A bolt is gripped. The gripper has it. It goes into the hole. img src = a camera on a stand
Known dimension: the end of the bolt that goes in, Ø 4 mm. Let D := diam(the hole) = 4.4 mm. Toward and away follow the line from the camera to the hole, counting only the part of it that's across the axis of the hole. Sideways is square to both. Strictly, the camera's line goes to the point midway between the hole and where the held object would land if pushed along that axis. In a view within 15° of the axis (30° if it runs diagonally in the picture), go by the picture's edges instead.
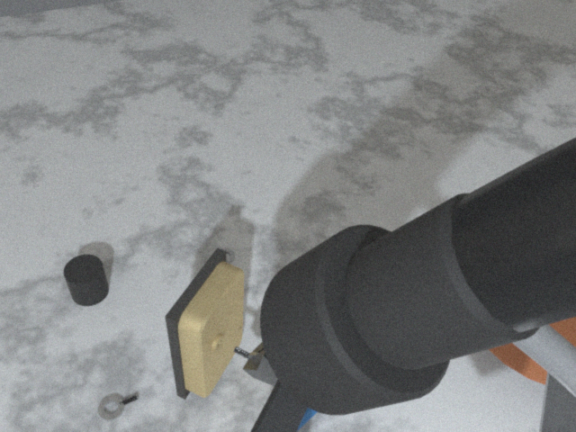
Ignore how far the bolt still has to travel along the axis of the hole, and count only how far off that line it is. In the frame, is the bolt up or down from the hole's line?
It's up from the line in the frame.
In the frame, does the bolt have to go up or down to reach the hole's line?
It has to go down in the frame.
